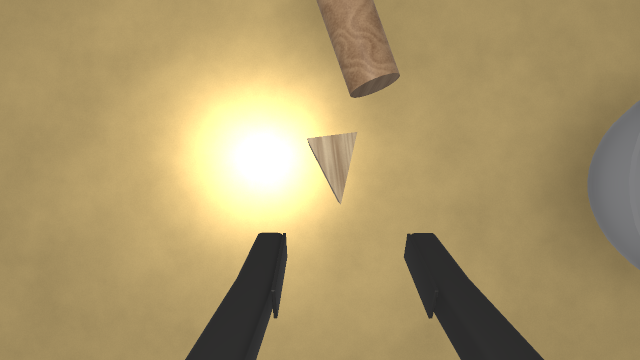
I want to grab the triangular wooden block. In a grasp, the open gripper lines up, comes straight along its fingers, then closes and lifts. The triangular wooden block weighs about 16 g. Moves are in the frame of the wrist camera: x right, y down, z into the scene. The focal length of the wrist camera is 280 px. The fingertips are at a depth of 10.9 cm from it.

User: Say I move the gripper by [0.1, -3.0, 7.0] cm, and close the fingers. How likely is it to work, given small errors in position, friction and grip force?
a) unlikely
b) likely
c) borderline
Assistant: a

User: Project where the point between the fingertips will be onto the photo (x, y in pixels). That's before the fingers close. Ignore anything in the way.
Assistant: [337, 172]

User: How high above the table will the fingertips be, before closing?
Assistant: 3.7 cm

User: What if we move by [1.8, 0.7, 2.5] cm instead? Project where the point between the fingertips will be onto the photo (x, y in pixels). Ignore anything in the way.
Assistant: [377, 246]

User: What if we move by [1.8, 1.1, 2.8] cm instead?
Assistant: [376, 253]

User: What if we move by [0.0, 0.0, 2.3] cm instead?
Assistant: [341, 233]

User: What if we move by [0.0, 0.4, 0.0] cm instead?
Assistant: [346, 254]

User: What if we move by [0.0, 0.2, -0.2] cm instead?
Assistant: [346, 252]

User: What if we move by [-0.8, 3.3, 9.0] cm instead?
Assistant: [323, 261]

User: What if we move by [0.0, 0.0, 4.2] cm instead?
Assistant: [338, 226]

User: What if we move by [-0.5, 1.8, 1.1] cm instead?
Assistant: [332, 281]
